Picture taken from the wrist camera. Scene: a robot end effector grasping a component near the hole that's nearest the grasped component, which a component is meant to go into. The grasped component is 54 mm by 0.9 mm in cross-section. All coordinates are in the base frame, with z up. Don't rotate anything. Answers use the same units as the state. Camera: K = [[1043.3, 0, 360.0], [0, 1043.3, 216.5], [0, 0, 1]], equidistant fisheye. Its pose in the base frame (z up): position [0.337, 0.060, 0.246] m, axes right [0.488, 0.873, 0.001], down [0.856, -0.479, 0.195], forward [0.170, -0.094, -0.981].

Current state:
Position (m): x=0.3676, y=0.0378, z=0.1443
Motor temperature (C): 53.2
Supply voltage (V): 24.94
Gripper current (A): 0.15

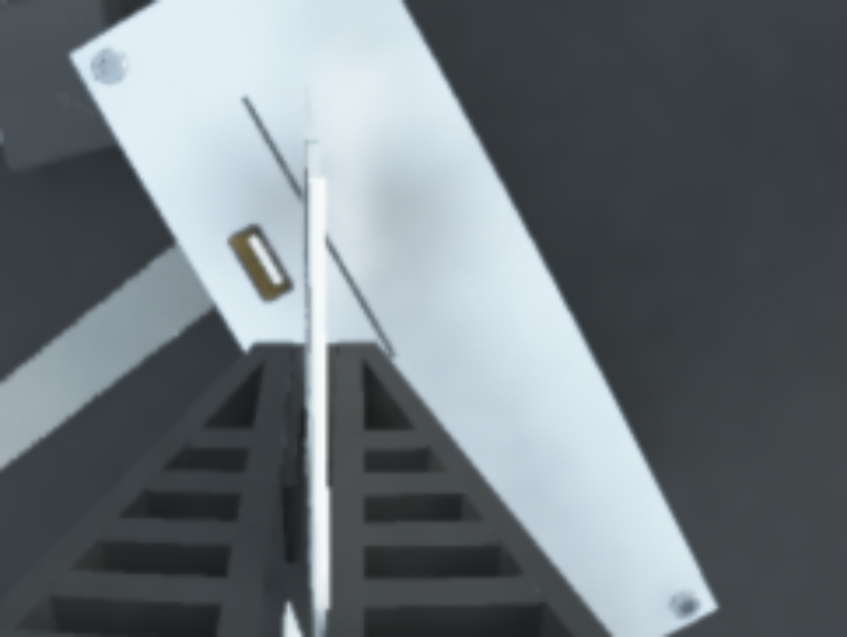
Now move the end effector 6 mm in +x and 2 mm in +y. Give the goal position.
x=0.3736, y=0.0398, z=0.1443
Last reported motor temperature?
53.2 C
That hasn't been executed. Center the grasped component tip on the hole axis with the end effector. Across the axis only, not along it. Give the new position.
x=0.3690, y=0.0379, z=0.1443
